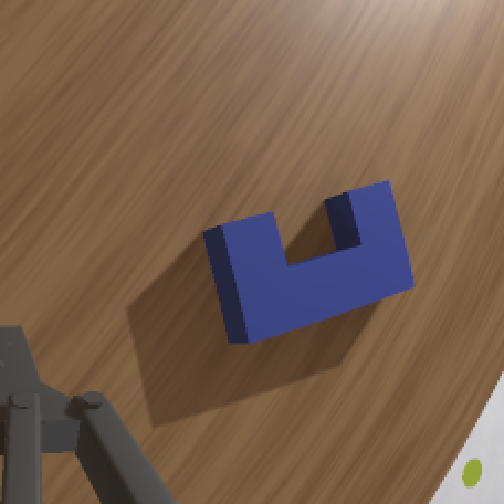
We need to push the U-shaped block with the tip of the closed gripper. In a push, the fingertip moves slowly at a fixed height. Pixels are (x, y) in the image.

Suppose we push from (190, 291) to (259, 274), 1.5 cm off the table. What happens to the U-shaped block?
It slides along with almost no turn.
